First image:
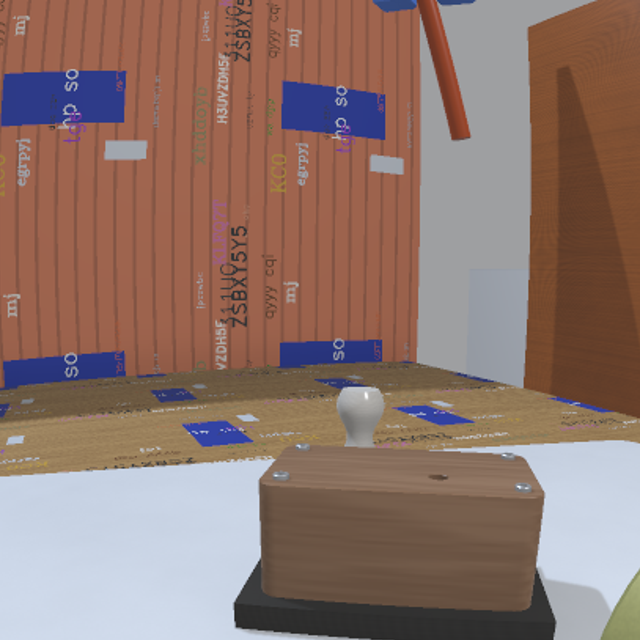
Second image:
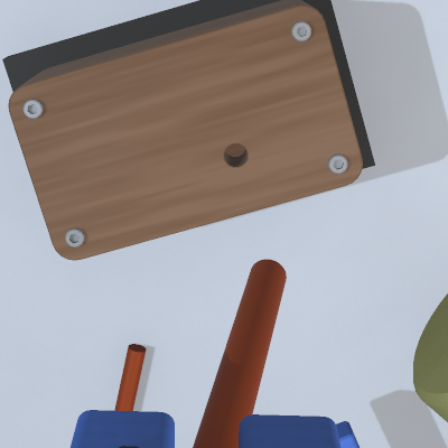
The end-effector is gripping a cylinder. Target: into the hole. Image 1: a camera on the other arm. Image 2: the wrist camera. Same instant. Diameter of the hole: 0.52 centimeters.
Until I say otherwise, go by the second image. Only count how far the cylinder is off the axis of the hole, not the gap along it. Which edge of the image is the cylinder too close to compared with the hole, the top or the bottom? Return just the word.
top
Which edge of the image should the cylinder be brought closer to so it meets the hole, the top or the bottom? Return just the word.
bottom
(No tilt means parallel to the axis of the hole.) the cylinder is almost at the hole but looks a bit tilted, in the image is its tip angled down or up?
its tip is angled up.
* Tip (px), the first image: (461, 138)
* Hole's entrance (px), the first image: (438, 476)
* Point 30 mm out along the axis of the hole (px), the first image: (444, 360)
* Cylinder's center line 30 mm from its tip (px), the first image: (434, 28)
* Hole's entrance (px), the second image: (235, 155)
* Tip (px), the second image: (268, 275)
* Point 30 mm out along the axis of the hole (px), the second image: (238, 188)
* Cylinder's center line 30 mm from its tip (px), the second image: (229, 410)
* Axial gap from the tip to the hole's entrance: 85.9 mm
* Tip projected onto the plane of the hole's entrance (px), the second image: (248, 146)
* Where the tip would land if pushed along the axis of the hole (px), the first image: (450, 476)
